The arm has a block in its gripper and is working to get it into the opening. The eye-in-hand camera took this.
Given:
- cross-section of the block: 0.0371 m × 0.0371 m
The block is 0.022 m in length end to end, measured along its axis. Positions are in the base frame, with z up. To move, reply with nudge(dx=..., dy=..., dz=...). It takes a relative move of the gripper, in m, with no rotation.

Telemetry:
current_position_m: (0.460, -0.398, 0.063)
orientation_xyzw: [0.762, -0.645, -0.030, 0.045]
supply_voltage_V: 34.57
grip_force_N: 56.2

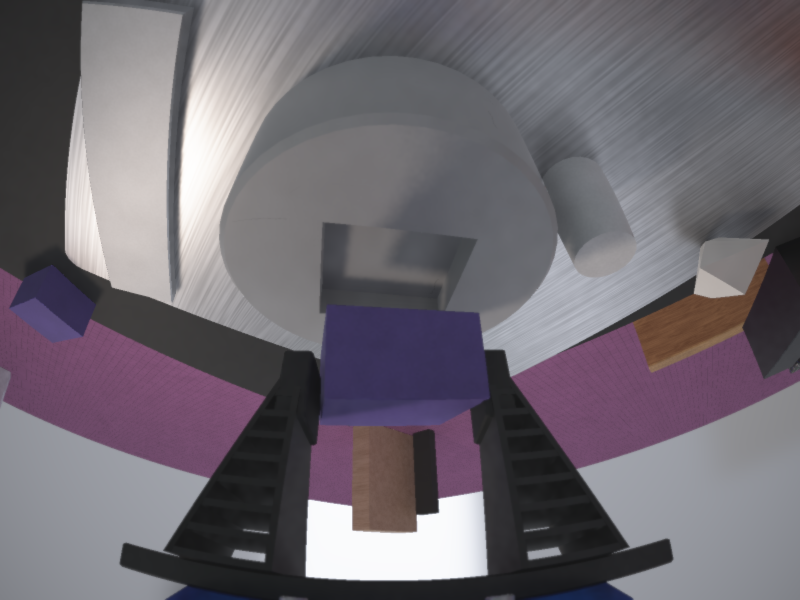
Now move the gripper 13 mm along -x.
nudge(dx=-0.013, dy=0.000, dz=0.000)

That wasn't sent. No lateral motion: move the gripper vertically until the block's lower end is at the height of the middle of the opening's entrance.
nudge(dx=0.000, dy=0.000, dz=-0.015)
